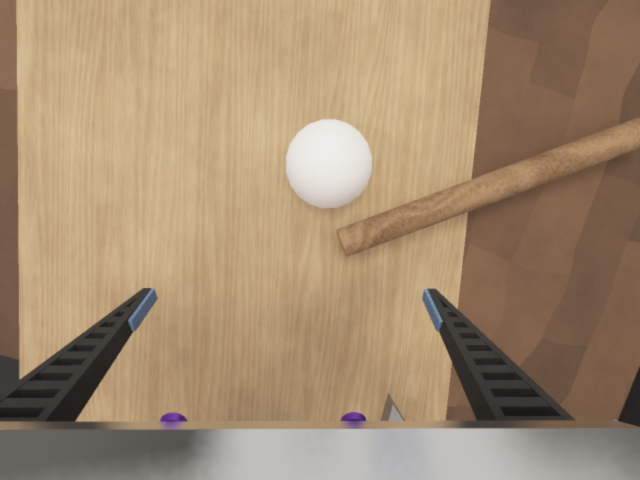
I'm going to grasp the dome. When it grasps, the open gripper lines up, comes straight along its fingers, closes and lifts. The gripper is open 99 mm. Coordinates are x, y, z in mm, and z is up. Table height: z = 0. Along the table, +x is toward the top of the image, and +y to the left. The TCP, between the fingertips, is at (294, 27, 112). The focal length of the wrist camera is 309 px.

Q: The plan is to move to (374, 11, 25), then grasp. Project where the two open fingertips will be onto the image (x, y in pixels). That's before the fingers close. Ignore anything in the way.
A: (247, 133) and (404, 134)

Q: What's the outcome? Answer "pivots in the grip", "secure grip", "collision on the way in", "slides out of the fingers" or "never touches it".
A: slides out of the fingers
